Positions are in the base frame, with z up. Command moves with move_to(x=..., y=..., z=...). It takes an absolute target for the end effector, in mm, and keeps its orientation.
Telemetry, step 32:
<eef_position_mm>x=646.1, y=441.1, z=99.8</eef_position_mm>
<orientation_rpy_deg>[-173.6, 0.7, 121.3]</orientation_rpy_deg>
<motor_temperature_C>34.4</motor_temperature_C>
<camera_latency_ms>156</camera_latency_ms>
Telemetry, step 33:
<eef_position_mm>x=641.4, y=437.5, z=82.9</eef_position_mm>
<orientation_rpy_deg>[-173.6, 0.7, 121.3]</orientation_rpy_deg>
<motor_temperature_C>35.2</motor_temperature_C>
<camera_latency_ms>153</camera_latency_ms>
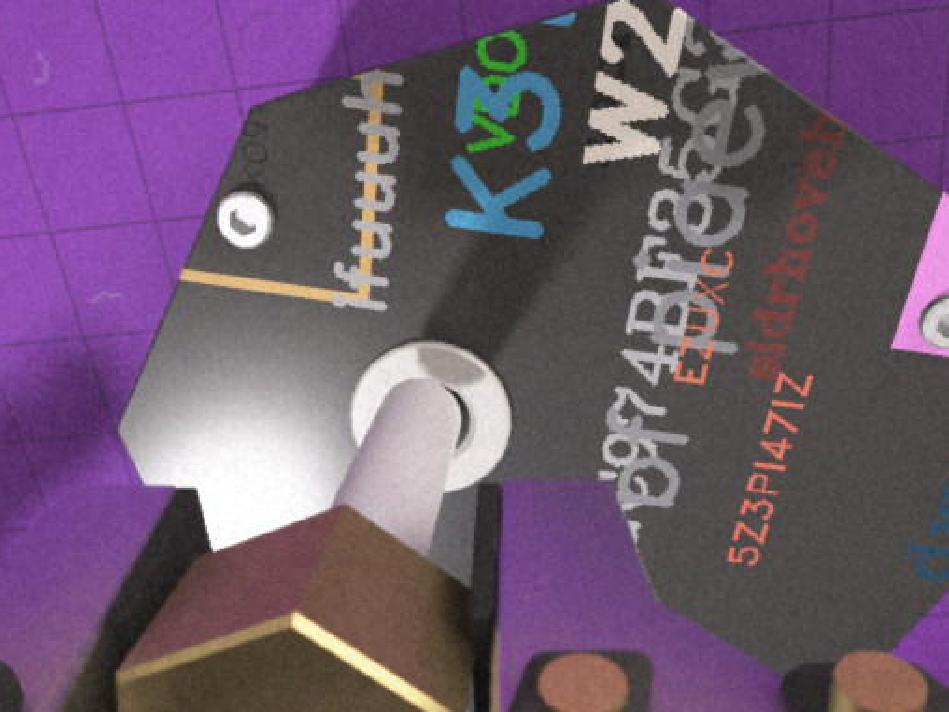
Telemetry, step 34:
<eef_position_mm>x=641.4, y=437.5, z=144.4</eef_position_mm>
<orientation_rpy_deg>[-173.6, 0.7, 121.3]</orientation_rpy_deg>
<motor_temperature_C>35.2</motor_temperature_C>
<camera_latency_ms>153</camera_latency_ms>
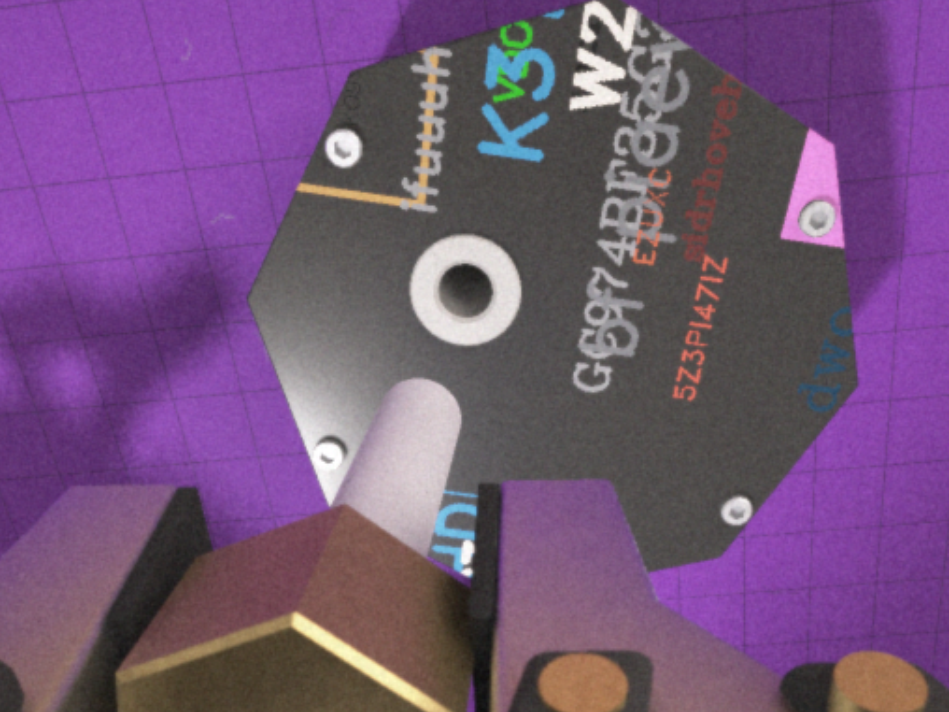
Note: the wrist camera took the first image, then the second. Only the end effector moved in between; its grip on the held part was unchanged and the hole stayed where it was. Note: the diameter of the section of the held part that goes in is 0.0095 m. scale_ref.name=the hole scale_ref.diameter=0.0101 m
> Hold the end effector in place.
move_to(x=641.4, y=437.5, z=144.4)
